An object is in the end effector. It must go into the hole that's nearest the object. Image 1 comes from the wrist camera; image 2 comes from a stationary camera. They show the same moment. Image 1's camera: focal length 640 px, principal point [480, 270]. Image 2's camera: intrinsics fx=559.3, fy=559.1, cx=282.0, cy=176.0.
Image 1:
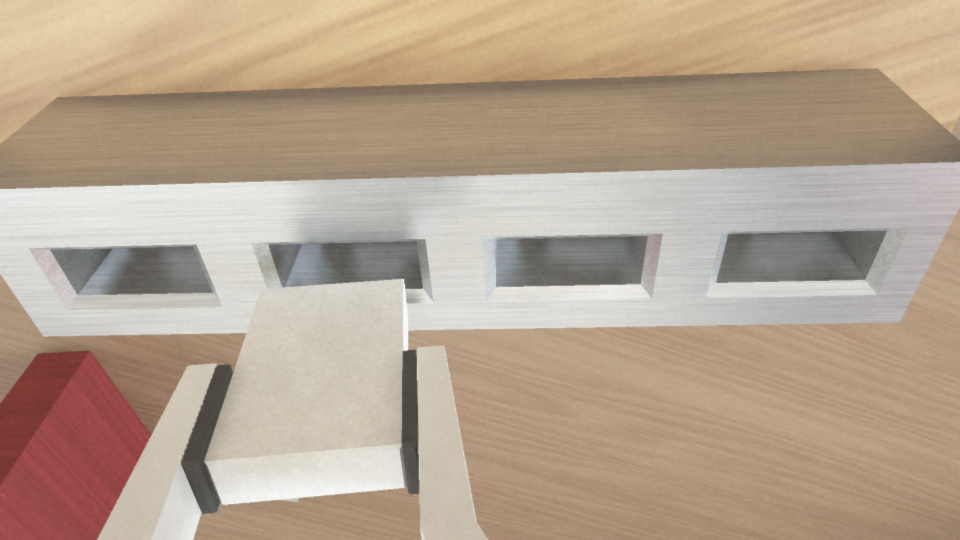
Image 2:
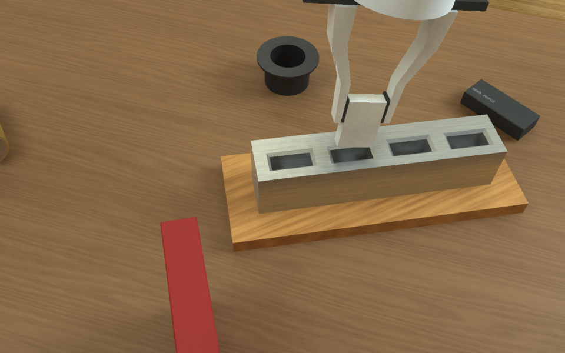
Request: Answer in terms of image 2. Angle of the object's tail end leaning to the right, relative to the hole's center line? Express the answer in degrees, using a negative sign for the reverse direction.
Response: +4
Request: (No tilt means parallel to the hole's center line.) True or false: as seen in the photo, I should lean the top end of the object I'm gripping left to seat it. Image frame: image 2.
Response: True
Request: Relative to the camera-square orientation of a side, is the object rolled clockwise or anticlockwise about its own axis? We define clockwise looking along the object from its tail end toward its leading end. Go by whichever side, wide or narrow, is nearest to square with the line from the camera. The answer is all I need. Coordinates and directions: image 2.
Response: Anticlockwise
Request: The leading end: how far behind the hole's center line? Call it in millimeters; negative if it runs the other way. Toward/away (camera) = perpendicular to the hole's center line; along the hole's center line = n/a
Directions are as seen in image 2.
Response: 0
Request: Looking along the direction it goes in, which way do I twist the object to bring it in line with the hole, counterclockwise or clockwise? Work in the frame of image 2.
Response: Twist it 2° counterclockwise.
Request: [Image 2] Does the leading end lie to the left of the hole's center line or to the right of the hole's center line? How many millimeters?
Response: 0 mm
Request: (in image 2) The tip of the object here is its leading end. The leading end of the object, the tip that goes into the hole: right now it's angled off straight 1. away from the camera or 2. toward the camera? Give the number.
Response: 2
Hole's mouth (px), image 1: [345, 274]
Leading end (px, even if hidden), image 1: [336, 301]
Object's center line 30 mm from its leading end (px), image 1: [316, 431]
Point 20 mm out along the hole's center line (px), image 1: [322, 354]
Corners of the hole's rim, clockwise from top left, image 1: [265, 251], [415, 248], [422, 295], [280, 298]
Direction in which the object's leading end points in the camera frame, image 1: [-0.10, -0.55, 0.83]
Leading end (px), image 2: [353, 143]
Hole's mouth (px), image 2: [352, 152]
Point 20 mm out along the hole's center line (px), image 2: [355, 132]
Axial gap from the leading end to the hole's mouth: 8 mm
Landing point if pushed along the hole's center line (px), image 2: [351, 151]
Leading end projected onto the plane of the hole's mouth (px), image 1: [345, 272]
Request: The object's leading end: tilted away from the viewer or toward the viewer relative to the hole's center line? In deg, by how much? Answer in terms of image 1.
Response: Away, 8°
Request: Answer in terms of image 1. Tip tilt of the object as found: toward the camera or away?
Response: As found, the tip is tilted 8° away from the camera.
